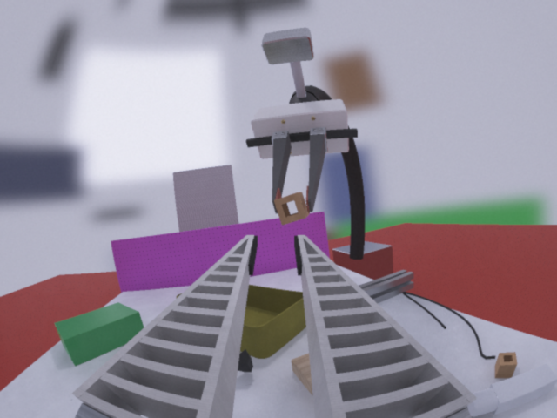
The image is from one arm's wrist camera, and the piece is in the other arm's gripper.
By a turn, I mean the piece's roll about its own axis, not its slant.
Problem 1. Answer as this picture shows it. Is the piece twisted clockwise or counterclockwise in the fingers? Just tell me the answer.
counterclockwise
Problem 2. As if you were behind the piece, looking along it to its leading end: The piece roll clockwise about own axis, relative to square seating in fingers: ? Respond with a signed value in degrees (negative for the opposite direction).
15
